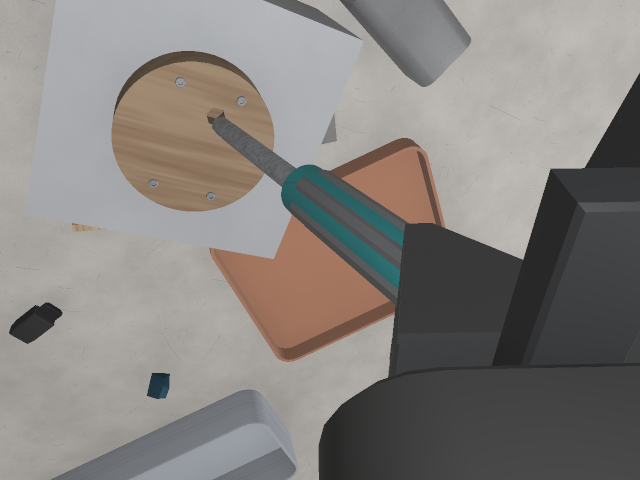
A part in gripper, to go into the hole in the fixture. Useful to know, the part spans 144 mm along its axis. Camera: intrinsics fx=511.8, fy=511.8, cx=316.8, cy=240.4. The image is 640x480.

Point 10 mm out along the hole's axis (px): (218, 125)

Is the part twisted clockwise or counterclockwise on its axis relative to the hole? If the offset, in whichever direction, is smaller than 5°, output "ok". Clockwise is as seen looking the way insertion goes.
Counterclockwise

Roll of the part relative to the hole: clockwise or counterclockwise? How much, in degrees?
Counterclockwise, 23°
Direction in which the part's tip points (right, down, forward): [-0.51, -0.44, 0.74]
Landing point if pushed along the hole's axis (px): (217, 117)
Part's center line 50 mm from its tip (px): (273, 166)
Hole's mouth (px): (216, 116)

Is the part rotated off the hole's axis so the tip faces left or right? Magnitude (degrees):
Left, 15°

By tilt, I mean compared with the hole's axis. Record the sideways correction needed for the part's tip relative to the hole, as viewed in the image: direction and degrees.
Right, 15°
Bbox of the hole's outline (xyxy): [206, 107, 225, 125]
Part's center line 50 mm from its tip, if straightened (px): (236, 179)

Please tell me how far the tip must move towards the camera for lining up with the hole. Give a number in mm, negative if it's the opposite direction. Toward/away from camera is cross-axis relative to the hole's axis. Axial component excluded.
+0.3
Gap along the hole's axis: 9.2 mm
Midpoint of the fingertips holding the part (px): (412, 267)
